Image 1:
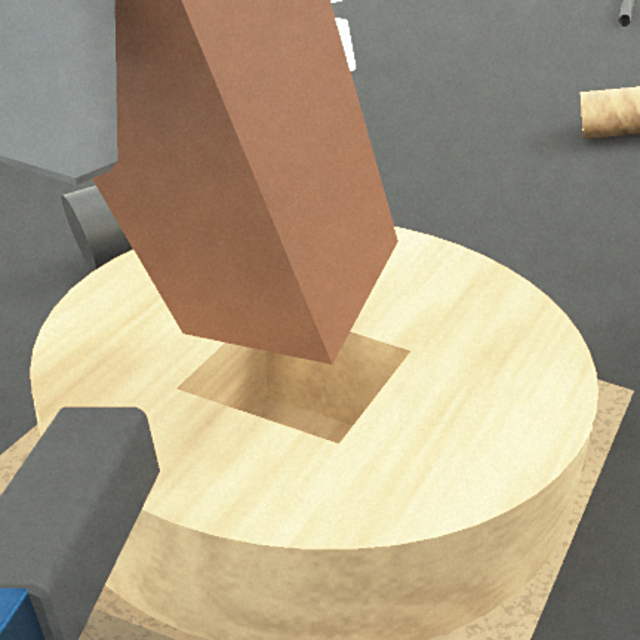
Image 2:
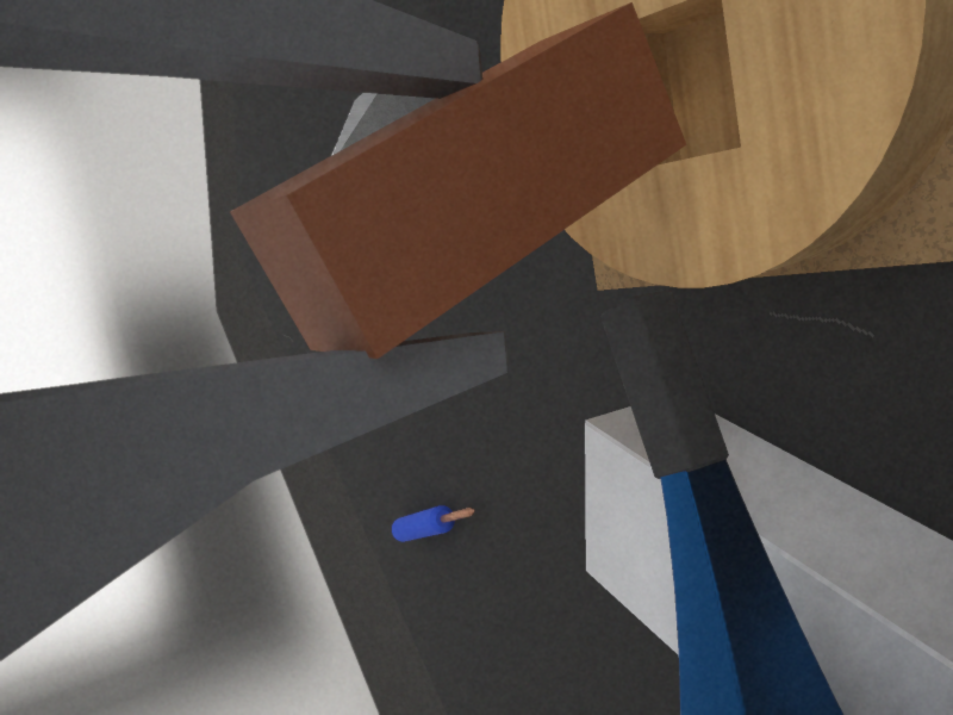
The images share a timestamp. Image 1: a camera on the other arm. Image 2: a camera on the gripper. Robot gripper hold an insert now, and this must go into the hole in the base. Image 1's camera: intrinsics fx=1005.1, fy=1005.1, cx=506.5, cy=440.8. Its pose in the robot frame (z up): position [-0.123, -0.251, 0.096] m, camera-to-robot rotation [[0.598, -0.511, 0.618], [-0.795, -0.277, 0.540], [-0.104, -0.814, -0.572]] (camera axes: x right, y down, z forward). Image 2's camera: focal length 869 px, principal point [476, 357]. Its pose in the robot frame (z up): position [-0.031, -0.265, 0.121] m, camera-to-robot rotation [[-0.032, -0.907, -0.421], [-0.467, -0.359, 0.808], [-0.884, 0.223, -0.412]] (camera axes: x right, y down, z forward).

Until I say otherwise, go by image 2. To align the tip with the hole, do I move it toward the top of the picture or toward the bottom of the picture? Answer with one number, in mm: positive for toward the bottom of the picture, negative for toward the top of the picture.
0.0
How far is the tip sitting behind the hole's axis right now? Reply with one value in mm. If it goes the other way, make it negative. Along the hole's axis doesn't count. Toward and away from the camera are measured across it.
1.2
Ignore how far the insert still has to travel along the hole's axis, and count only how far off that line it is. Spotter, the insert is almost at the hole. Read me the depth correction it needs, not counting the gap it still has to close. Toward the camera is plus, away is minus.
+1.2 mm
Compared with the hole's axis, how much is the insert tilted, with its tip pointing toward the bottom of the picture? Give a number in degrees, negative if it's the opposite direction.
-21
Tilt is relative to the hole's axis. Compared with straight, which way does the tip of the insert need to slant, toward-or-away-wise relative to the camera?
Away from the camera
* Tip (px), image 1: [292, 286]
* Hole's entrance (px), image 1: [299, 368]
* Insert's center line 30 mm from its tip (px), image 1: [208, 86]
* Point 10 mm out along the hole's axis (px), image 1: [300, 306]
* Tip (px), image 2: [610, 90]
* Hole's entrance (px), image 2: [667, 87]
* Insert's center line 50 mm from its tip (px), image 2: [345, 253]
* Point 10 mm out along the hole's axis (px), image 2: [627, 89]
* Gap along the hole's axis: 12.4 mm
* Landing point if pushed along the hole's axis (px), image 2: [660, 87]
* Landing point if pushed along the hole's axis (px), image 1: [292, 365]
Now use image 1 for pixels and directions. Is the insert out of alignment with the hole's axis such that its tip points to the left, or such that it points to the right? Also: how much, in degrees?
Right, 17 deg
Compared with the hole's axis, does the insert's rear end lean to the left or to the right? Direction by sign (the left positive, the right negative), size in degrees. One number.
17
